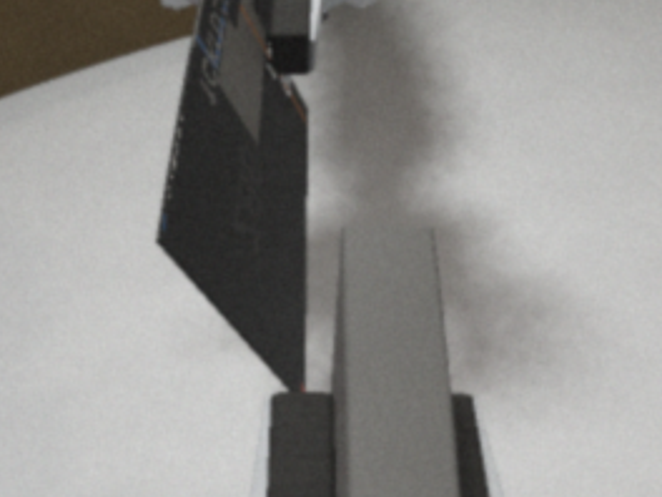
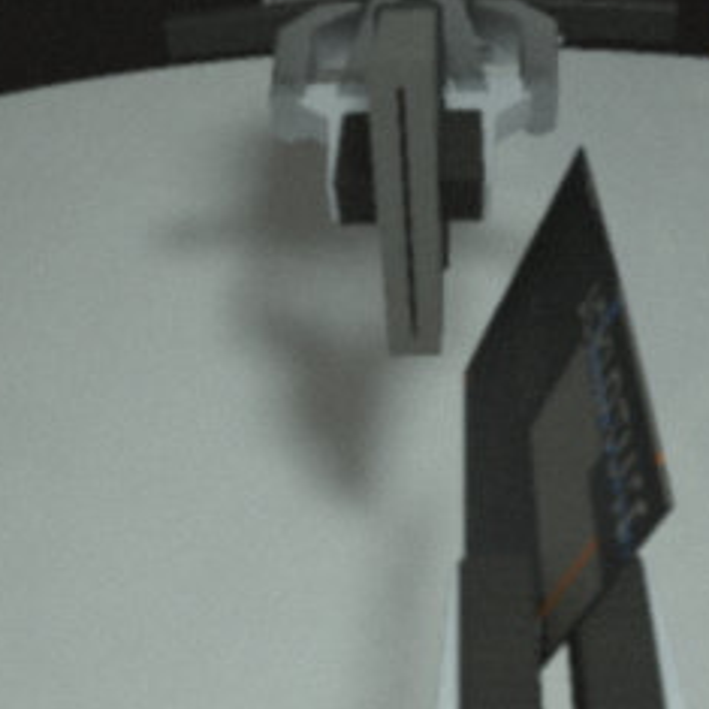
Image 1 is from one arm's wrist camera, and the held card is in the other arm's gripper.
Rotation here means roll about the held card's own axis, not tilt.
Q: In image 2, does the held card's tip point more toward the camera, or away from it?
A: Away

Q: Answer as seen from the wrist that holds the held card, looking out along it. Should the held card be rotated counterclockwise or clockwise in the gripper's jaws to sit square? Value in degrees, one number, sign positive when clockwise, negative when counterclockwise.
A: -22

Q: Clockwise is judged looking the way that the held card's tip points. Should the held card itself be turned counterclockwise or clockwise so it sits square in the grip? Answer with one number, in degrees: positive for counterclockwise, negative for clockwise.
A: 22

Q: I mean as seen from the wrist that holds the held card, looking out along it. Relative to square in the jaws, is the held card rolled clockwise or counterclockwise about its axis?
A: Clockwise

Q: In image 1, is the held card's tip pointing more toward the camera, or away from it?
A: Toward
